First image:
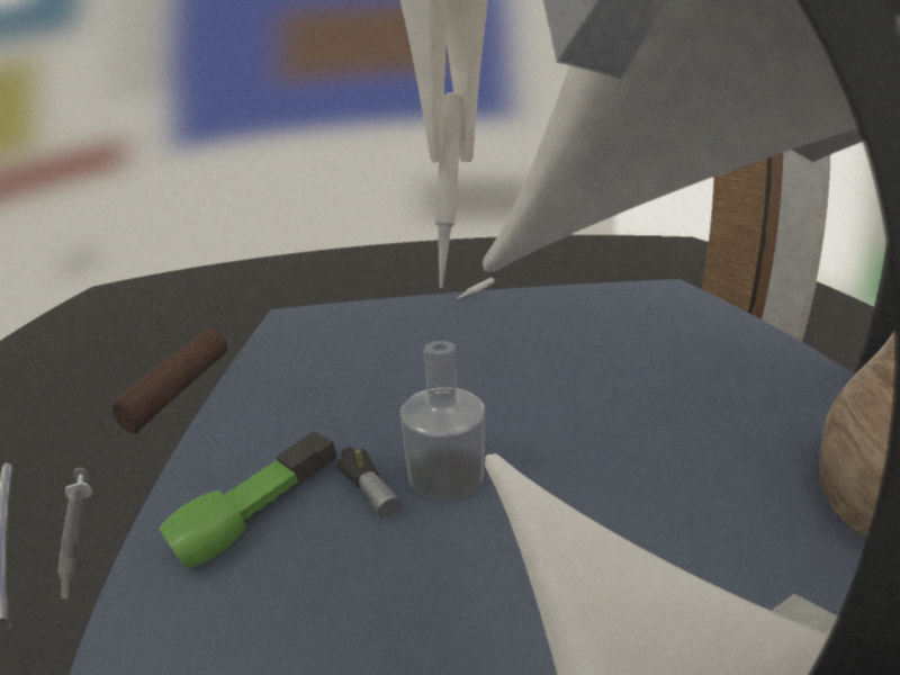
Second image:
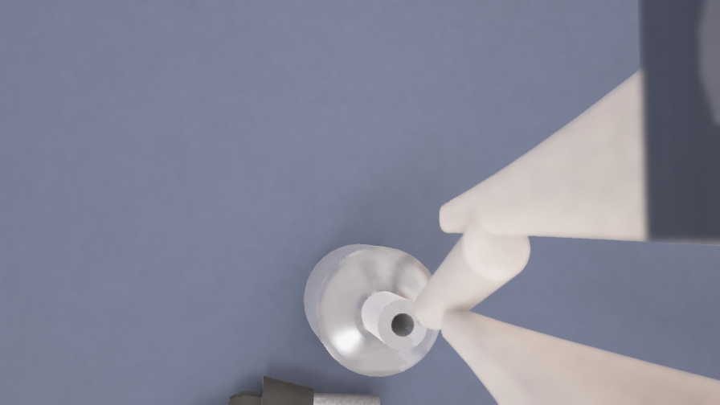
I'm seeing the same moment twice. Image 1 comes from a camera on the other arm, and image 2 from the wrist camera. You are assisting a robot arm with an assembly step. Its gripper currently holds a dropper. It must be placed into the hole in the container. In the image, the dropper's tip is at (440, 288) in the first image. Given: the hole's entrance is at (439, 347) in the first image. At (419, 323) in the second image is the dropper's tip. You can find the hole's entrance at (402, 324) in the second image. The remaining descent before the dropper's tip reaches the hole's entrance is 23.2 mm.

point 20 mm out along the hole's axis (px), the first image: (437, 298)
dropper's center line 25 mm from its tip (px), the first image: (445, 222)
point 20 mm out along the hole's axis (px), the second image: (422, 336)
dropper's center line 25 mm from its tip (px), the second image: (435, 307)
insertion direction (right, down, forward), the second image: [-0.16, 0.03, 0.99]
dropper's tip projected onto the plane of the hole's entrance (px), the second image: (397, 311)
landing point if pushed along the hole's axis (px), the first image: (443, 343)

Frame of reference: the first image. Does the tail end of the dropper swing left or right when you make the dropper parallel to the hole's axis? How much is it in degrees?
6.0° left

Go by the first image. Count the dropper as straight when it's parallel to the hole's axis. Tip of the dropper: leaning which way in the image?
Left

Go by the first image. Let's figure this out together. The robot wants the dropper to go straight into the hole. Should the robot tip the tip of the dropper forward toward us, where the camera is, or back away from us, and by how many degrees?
Back away from us, 14.0 degrees.

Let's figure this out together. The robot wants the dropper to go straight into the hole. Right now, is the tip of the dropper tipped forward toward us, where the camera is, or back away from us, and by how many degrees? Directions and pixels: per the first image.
Forward toward us, 14.0 degrees.

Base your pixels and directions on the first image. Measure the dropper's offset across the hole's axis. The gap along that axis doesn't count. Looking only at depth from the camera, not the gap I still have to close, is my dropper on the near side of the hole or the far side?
It's on the far side.

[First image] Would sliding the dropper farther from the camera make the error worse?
Yes

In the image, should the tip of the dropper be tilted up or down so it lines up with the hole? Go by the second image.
up

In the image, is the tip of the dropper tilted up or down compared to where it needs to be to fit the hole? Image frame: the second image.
down

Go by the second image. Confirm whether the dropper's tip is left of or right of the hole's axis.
left
